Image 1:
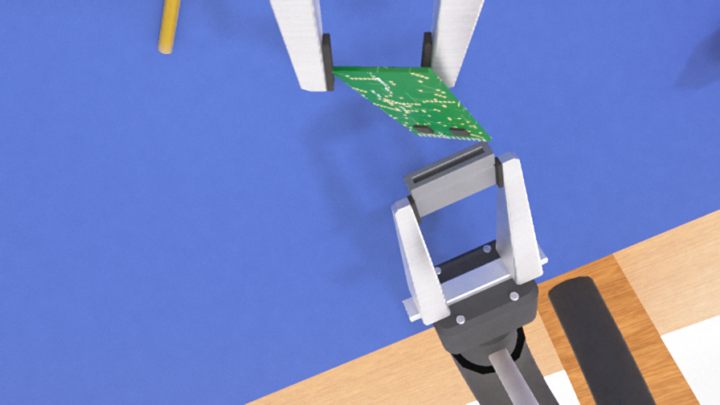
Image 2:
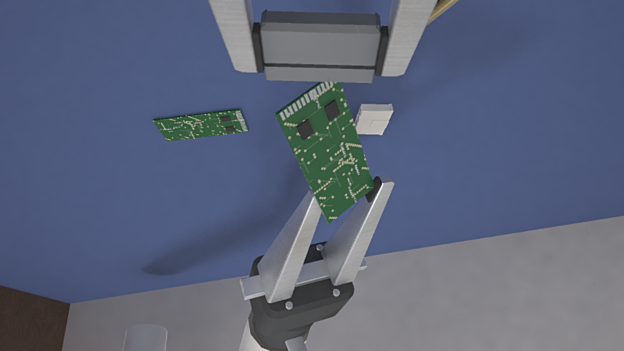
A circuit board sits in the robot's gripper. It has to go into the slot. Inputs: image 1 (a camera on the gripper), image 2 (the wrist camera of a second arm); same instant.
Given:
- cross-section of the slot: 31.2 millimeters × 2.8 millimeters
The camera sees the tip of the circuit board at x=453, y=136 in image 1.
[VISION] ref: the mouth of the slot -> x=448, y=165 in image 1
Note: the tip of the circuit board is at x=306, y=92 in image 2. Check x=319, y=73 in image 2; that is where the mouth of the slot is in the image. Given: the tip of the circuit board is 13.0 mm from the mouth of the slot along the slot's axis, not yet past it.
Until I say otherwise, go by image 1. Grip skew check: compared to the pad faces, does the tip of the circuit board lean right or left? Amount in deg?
Right, 25°
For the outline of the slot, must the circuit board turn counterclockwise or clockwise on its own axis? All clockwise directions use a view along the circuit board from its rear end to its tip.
Counterclockwise
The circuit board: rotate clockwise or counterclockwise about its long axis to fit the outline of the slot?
Counterclockwise
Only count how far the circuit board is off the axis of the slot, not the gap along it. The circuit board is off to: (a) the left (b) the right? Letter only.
b
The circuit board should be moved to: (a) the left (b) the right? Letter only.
a
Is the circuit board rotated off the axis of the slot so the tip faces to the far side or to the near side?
Far side
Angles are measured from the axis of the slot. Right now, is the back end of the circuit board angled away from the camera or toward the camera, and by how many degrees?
Toward the camera, 19 degrees
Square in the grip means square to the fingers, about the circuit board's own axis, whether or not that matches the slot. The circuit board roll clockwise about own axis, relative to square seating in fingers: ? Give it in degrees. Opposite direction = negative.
12
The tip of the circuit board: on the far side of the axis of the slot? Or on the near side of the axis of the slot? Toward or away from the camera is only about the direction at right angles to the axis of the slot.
Far side
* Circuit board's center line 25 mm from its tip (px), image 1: x=431, y=117
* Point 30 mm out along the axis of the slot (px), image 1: x=438, y=117
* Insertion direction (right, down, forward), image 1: [0.26, 0.51, 0.82]
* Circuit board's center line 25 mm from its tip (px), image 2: x=325, y=139
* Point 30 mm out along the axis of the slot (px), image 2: x=317, y=123
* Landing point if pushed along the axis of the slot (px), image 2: x=306, y=67
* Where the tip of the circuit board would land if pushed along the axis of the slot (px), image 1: x=456, y=156
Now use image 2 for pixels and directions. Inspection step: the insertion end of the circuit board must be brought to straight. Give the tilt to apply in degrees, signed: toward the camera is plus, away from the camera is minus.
15°
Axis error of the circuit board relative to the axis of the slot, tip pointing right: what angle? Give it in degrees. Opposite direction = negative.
-19
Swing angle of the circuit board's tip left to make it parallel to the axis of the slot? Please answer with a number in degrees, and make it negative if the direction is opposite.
-19
